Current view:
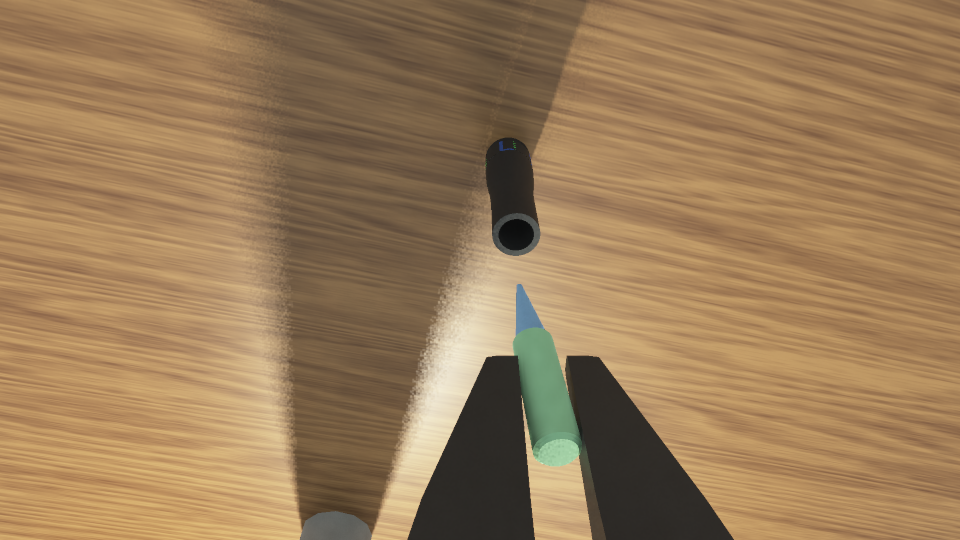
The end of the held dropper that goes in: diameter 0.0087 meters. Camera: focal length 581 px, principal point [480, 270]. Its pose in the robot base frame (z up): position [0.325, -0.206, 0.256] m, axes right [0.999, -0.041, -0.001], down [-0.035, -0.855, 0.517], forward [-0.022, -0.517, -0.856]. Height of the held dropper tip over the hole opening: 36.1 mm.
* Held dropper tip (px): [519, 286]
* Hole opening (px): [516, 235]
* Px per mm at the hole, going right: 2.9
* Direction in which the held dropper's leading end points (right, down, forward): [-0.08, -0.55, 0.83]
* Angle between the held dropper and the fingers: 4°
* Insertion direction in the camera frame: [0.00, -0.52, 0.86]
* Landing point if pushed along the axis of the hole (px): [513, 230]
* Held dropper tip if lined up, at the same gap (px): [522, 291]
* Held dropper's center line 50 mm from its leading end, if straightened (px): [532, 408]
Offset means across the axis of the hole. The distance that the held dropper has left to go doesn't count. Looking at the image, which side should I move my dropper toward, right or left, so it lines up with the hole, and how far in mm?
Right, 1 mm
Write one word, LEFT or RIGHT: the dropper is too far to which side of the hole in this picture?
LEFT
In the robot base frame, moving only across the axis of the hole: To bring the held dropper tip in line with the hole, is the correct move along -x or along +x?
+x
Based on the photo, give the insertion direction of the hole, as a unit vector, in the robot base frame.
[0.00, 0.00, -1.00]
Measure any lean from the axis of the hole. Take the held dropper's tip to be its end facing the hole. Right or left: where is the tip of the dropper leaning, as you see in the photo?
left
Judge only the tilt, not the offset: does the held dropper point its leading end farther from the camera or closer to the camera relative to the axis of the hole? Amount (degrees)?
Closer, 3°
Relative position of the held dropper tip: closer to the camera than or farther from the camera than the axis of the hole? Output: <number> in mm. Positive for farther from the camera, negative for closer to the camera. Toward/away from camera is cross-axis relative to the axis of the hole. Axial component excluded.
-2
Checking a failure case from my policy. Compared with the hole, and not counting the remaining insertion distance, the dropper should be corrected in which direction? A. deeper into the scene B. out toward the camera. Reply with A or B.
A
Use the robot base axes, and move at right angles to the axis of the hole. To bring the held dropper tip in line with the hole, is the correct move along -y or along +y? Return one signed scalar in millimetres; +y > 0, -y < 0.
-2
